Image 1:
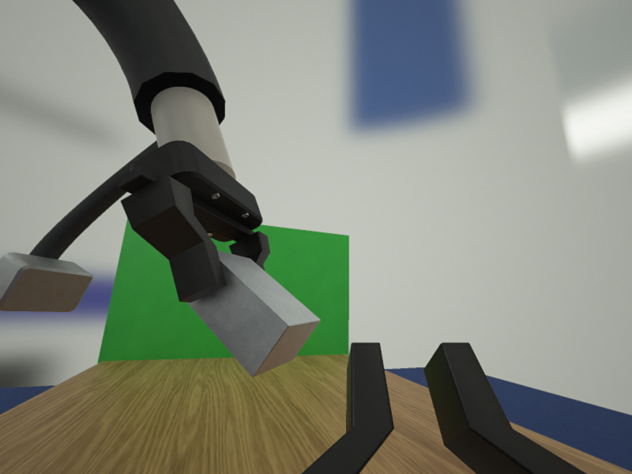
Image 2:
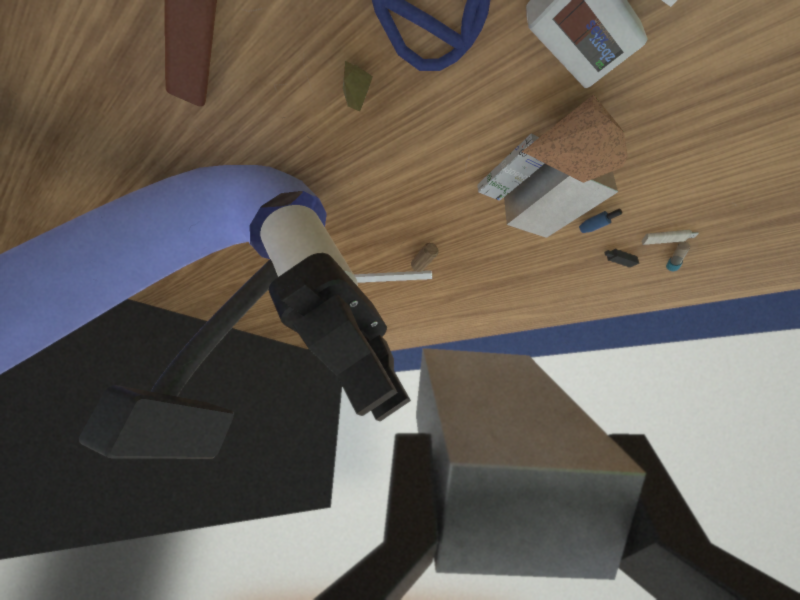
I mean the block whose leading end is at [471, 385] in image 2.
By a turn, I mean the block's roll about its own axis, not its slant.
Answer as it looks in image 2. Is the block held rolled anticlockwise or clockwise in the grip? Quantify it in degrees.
Clockwise, 5°

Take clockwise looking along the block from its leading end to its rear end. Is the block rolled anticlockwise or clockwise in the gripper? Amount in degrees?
Anticlockwise, 5°

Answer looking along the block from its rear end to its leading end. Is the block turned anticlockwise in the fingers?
No
